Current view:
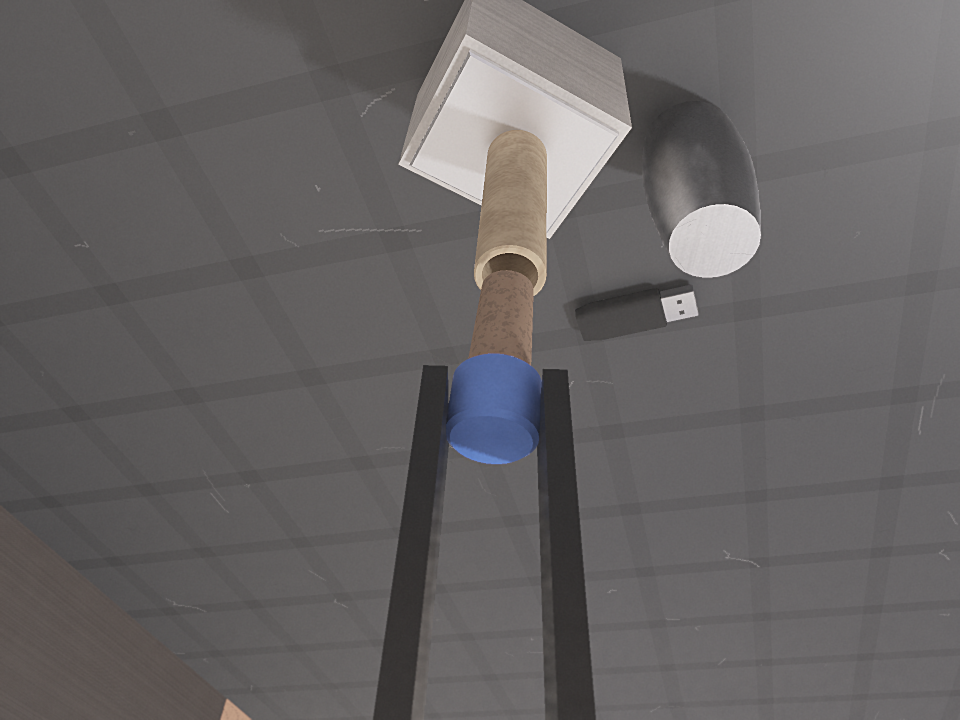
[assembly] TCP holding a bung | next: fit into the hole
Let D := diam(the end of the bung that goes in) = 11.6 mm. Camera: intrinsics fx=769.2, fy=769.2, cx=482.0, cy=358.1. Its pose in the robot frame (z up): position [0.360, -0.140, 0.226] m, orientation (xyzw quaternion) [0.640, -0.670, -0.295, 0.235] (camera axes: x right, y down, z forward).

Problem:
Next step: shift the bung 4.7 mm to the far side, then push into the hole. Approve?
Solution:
Not yet. Tilt the bung's rear end 5 degrees to the near side, pivoting on its tip. Then make that move, and push it straight in.
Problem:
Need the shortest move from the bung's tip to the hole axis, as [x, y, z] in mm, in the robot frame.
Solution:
[-4.7, 0.1, 0.0]
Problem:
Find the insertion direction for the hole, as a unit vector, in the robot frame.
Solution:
[0.00, 0.00, -1.00]
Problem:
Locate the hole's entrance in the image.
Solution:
(509, 275)
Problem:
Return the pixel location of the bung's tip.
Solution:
(507, 289)
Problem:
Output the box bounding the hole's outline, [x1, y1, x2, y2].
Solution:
[481, 253, 538, 297]
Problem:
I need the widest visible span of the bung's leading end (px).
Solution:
52 px
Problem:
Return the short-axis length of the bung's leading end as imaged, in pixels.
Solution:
37 px
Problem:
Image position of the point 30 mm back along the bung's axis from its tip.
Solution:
(494, 408)
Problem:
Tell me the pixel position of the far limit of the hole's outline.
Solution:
(508, 297)
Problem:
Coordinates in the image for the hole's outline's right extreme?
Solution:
(538, 277)
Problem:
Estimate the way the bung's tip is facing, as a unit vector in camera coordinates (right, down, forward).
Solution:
[0.10, -0.76, 0.65]
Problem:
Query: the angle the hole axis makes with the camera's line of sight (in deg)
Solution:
38 degrees
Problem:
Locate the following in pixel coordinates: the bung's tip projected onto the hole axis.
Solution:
(508, 307)
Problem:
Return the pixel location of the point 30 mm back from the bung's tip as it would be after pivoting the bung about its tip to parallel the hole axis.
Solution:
(500, 398)
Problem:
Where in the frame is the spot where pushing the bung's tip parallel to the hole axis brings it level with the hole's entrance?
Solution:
(509, 258)
